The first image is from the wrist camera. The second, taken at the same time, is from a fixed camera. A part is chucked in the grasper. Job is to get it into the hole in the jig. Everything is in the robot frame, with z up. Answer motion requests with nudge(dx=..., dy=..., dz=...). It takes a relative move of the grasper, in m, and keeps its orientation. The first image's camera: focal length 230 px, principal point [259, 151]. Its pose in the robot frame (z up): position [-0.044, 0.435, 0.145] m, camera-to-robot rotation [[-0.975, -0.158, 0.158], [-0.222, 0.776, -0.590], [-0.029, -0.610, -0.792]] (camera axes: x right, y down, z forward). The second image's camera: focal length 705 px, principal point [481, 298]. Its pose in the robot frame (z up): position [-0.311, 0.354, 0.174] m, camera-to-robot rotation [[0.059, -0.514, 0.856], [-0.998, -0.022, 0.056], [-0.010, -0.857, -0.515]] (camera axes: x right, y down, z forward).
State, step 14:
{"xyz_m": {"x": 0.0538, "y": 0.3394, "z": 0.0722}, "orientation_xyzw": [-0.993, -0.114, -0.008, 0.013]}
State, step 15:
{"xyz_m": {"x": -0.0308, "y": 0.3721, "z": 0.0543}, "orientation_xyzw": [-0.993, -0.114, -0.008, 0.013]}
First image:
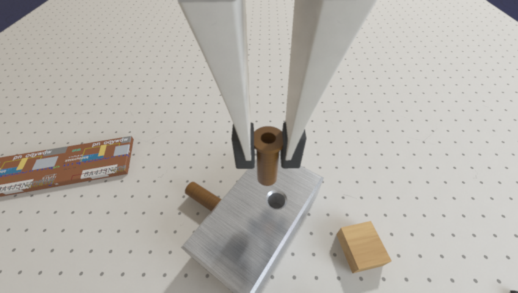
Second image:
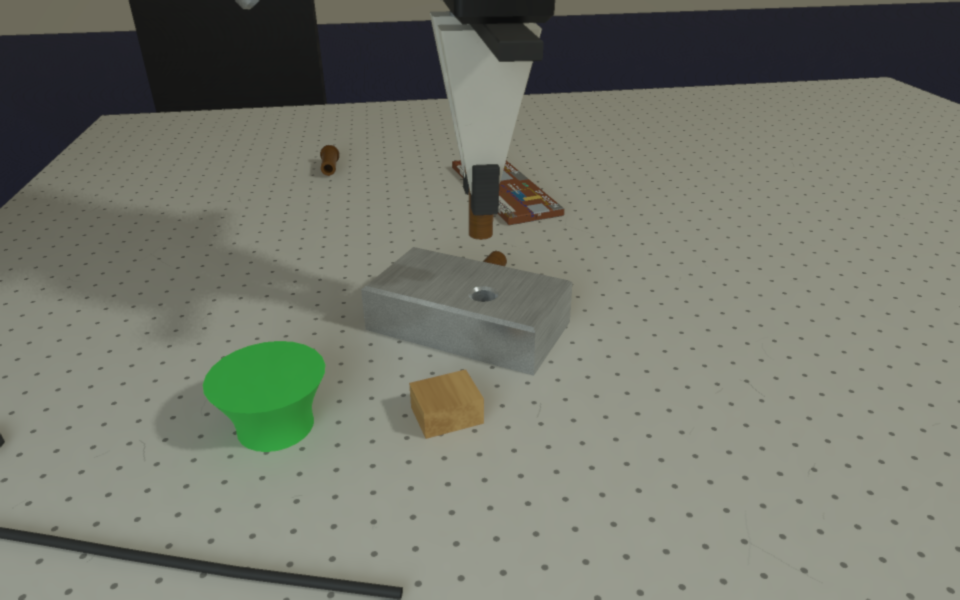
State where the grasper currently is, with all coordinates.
{"x": -0.0308, "y": 0.3721, "z": 0.0543}

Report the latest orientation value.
[-0.993, -0.114, -0.008, 0.013]

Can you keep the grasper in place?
nudge(dx=0.0000, dy=0.0000, dz=0.0000)

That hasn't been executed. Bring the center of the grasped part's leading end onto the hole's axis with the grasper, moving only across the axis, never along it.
nudge(dx=-0.0057, dy=-0.0013, dz=0.0000)
